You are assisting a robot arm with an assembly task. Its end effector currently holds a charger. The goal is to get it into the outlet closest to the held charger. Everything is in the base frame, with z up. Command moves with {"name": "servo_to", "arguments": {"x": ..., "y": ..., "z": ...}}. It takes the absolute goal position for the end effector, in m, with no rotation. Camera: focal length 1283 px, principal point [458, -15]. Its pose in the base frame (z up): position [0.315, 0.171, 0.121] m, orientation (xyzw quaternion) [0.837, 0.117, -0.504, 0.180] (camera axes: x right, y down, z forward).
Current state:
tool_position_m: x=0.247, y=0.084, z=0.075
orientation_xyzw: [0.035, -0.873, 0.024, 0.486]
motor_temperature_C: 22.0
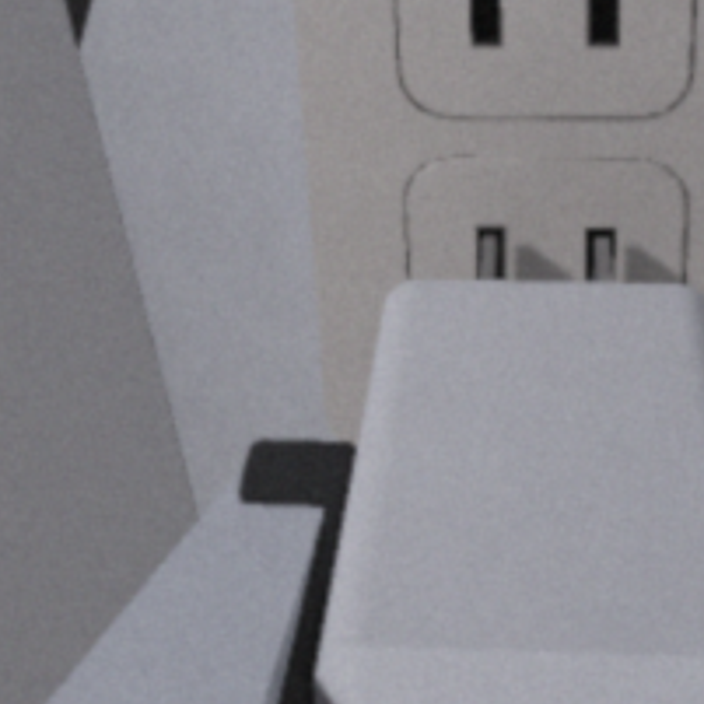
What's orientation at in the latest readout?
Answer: [0.035, -0.873, 0.024, 0.486]

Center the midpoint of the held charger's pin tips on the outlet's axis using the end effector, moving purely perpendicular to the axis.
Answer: {"name": "servo_to", "arguments": {"x": 0.247, "y": 0.082, "z": 0.075}}
